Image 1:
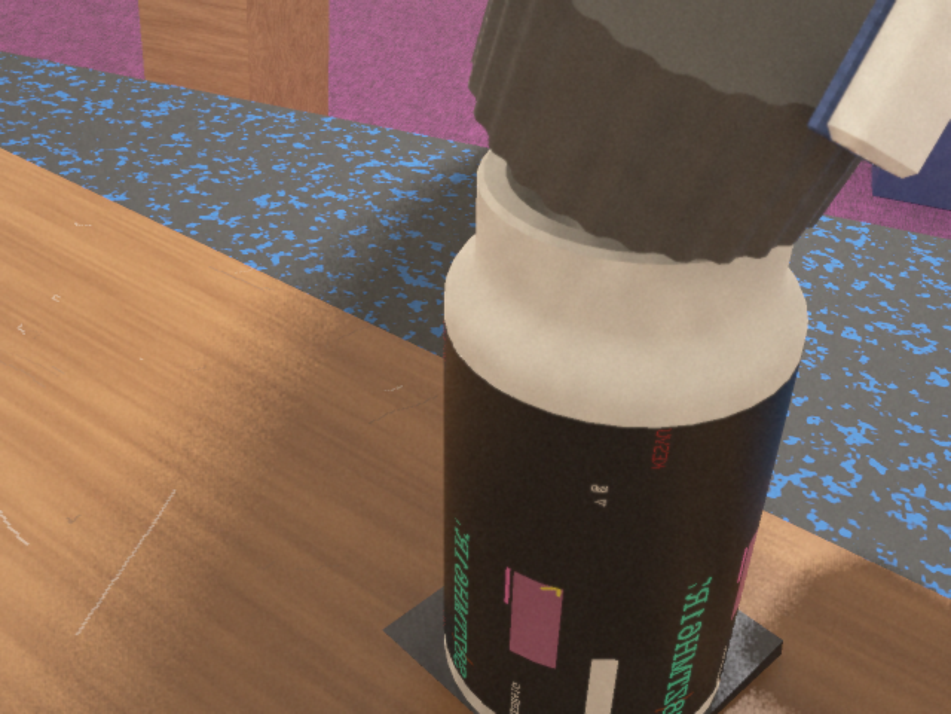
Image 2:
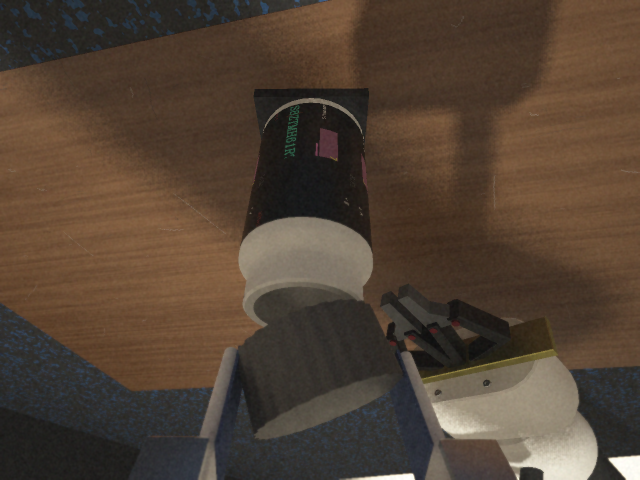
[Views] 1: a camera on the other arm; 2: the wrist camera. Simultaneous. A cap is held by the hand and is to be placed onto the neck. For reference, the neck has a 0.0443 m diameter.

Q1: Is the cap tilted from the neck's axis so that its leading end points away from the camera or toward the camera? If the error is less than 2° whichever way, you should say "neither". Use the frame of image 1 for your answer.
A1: Away
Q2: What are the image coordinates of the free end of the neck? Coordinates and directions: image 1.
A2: (638, 174)
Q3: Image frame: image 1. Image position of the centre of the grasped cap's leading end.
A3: (654, 115)
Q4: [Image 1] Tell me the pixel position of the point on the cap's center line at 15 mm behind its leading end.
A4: (699, 22)
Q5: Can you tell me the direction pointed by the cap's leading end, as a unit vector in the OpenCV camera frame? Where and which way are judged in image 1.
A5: [-0.23, 0.57, 0.79]
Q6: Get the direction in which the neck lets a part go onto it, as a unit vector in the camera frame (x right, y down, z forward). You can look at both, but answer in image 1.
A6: [-0.02, 0.80, 0.59]
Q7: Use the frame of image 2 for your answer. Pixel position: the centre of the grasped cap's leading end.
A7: (307, 336)
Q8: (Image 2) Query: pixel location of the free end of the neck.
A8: (303, 312)
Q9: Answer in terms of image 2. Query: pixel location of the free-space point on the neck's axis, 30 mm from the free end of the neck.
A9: (298, 398)
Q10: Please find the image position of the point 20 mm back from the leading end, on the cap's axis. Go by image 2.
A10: (327, 393)
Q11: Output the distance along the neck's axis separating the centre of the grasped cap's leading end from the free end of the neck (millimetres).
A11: 9.3 mm
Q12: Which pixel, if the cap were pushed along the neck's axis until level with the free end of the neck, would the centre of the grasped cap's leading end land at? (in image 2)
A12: (308, 312)
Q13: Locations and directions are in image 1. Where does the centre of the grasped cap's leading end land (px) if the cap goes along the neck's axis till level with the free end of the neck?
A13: (646, 180)
